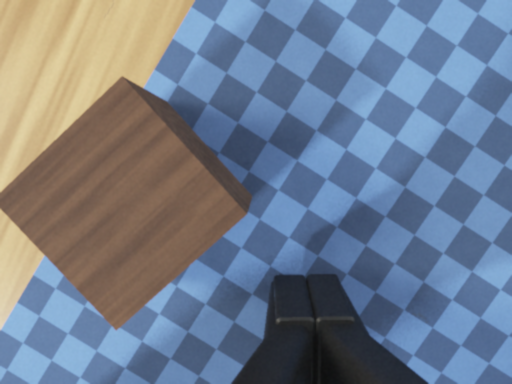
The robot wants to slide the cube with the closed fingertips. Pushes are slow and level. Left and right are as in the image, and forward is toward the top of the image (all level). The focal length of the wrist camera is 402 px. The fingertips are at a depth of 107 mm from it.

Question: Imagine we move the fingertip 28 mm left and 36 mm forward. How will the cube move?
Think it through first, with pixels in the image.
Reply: The push goes from [305, 318] to [200, 182].
In the image, it goes mostly up.
The center of mass is at [145, 197]. Projected to the push's height, it's at [155, 194].
The push's line passes right of the center of mass.
Pushing up, right of the center of mass, turns it counterclockwise.
Answer: It slides, and turns counterclockwise by about 40° (seen from above).

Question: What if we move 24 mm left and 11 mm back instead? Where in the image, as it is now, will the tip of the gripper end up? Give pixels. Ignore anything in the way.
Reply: [217, 356]
